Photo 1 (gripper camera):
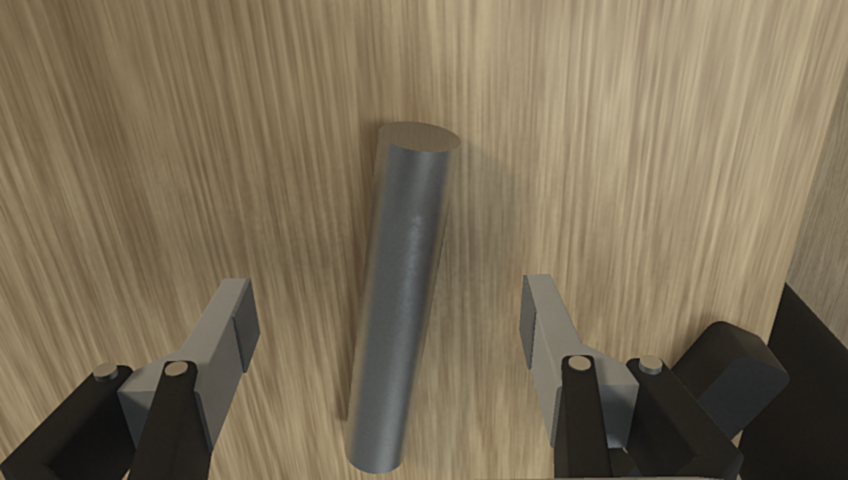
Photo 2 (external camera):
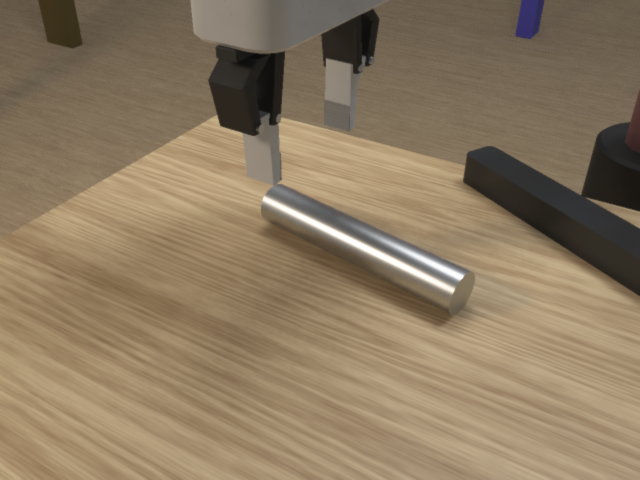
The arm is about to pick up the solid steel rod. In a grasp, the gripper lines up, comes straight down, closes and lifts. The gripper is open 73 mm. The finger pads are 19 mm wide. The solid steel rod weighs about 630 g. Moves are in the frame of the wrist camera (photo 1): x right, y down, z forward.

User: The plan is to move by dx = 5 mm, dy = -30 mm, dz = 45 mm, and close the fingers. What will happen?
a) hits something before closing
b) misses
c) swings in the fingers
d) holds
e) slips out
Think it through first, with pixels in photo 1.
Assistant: Open fingertips: (304, 207) and (515, 204)
Their height above the table: 11 mm
Way in: clear.
The fingers overlap it by 15 mm from their tips.
Width at the pads: 29 mm
Once gripped, the pads press on it about 10° from head-on.
Weight: about 630 g
Center of mass: (394, 315), 46 mm horizontally from the middle of where it's gripped
That's more twist than the pads can resist.
Answer: c

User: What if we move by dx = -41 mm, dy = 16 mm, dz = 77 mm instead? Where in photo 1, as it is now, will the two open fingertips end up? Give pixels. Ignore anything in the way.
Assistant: (203, 326) and (387, 324)

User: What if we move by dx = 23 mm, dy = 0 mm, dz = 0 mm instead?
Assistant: (339, 306) and (604, 302)

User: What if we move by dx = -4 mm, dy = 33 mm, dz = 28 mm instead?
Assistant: (265, 400) and (493, 397)

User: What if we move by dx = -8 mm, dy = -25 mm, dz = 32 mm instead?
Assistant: (256, 220) and (479, 217)
